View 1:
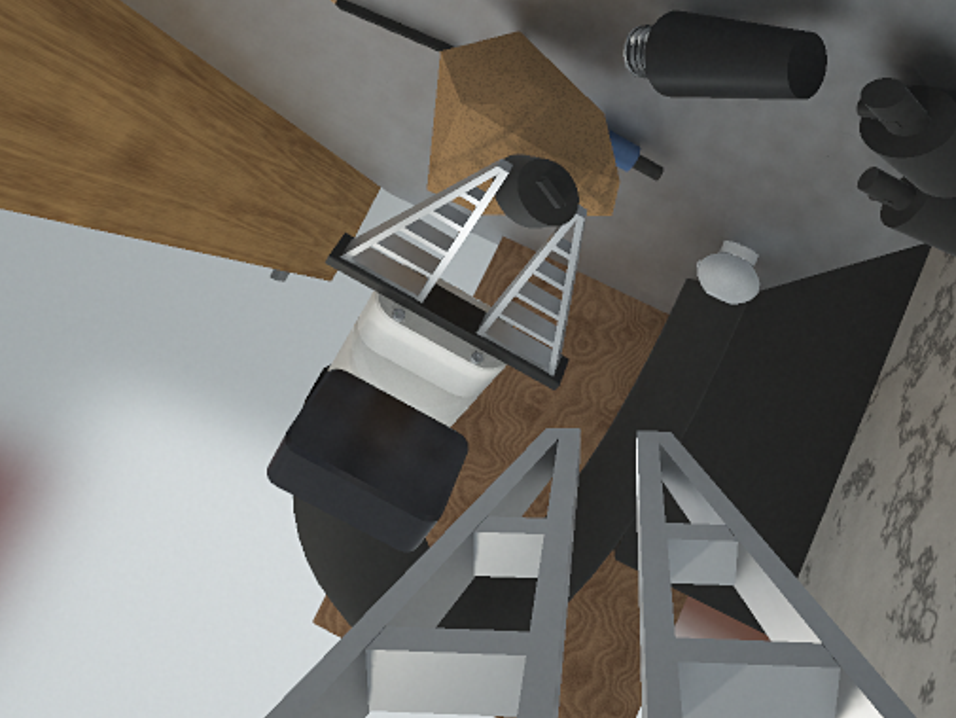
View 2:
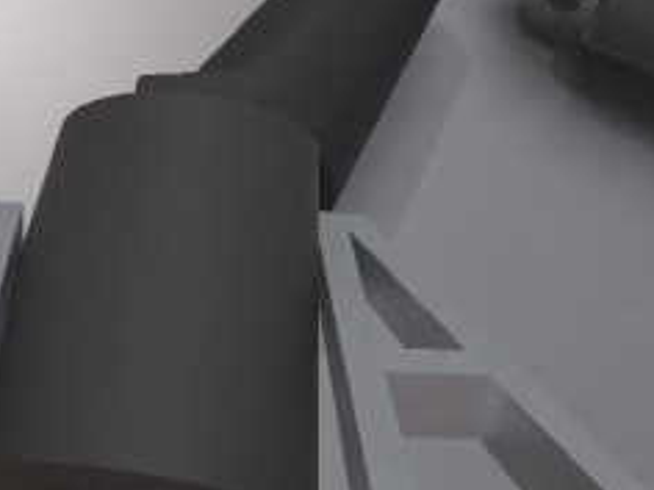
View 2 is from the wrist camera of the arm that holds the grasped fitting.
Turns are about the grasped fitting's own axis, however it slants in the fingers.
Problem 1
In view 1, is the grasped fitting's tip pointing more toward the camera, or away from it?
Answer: Toward
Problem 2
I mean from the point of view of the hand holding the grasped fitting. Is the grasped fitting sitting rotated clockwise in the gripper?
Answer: No
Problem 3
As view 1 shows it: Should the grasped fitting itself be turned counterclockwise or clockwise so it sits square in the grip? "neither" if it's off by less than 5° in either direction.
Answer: Counterclockwise
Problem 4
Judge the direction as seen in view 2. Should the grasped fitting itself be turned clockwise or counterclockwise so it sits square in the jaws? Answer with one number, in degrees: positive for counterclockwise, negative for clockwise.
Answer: -22
